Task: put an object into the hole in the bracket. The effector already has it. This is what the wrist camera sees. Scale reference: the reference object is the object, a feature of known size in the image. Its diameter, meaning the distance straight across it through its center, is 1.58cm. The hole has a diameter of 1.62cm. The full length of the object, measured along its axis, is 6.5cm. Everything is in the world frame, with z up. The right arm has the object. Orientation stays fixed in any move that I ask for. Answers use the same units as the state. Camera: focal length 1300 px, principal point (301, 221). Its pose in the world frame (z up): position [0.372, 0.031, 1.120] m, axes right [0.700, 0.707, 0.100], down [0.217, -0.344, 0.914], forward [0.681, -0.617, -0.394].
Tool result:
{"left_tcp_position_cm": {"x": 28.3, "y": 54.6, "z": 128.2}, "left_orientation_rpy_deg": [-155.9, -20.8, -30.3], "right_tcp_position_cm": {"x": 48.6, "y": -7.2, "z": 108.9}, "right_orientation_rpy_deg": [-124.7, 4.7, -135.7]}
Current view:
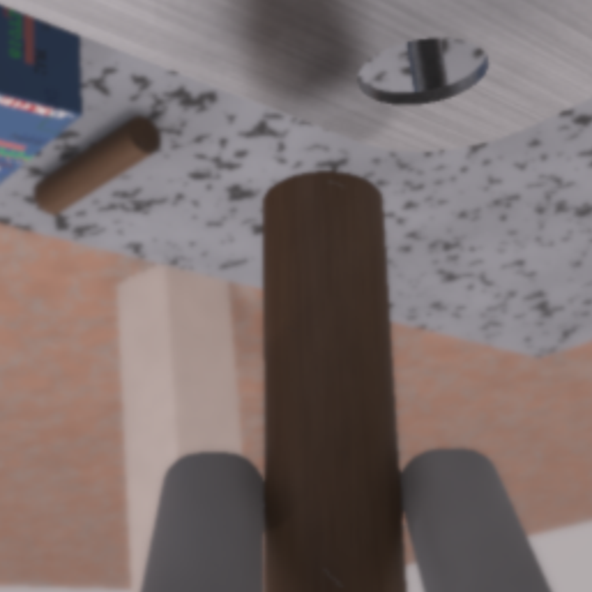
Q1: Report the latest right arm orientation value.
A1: [-124.7, 4.7, -135.7]
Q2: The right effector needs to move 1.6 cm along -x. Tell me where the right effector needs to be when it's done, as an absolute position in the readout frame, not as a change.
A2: {"x": 47.0, "y": -7.2, "z": 108.9}
